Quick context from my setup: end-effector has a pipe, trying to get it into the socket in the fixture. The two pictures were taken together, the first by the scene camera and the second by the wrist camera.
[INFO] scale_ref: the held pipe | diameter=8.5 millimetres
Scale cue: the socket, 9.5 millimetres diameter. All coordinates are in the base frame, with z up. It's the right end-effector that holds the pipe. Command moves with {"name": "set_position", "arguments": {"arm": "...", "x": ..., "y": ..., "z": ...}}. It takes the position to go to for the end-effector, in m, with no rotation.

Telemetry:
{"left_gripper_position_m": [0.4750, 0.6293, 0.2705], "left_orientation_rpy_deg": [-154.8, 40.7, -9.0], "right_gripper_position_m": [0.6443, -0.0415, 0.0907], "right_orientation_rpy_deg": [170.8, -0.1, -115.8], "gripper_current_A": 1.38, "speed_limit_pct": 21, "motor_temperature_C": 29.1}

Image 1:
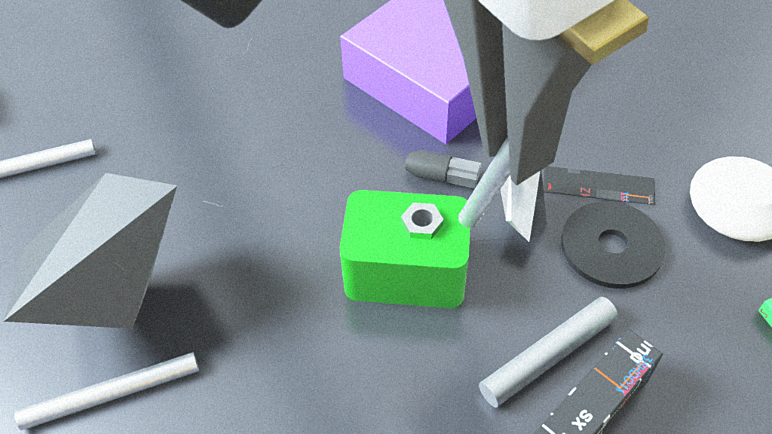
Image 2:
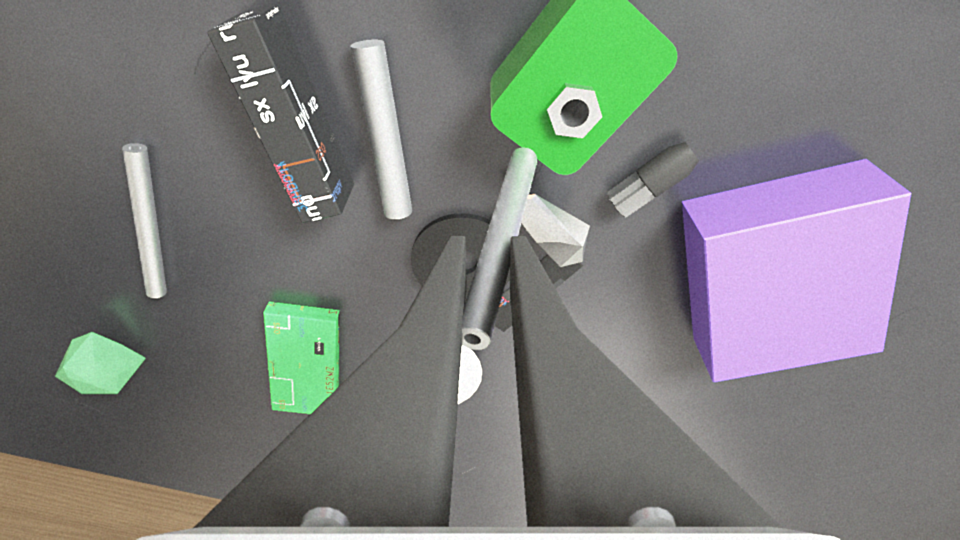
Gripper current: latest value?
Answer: 1.38 A
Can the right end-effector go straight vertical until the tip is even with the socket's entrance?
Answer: {"name": "set_position", "arguments": {"arm": "right", "x": 0.6443, "y": -0.0415, "z": 0.0816}}
